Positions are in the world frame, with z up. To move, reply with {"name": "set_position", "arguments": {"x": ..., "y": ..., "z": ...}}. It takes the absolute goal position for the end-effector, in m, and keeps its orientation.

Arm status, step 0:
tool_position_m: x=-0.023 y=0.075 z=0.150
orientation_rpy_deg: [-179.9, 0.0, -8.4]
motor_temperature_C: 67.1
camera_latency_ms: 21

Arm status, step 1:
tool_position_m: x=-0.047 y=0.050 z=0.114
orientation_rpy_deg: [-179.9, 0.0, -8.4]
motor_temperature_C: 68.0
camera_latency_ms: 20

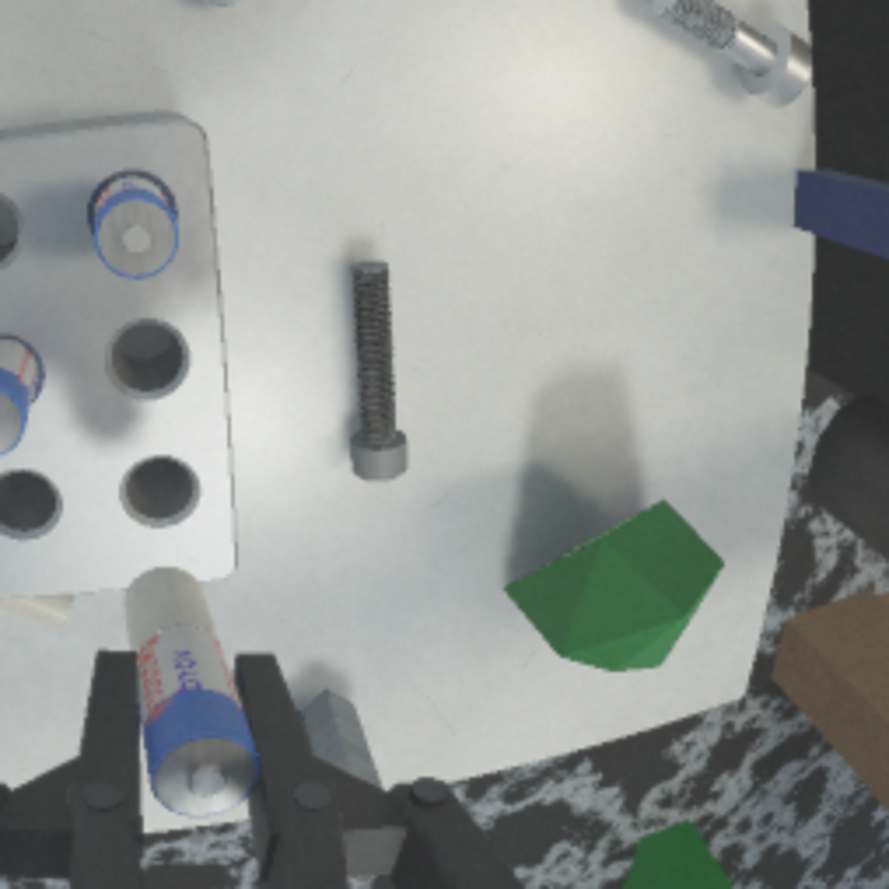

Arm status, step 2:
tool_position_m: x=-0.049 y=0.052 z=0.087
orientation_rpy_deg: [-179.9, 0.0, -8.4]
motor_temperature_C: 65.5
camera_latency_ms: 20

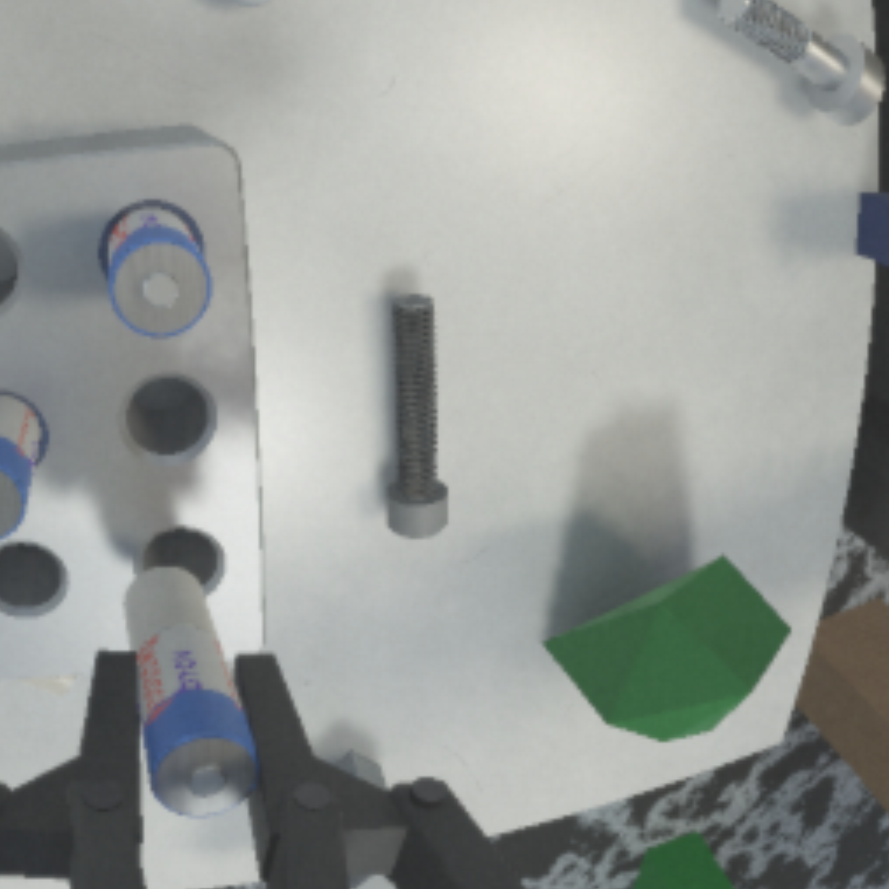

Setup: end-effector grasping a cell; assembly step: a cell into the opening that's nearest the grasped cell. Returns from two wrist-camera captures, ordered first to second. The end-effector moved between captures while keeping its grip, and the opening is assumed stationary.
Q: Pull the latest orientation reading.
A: [-179.9, 0.0, -8.4]
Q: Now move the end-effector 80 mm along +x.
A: {"name": "set_position", "arguments": {"x": 0.031, "y": 0.052, "z": 0.087}}
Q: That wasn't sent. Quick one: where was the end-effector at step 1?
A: x=-0.047 y=0.050 z=0.114
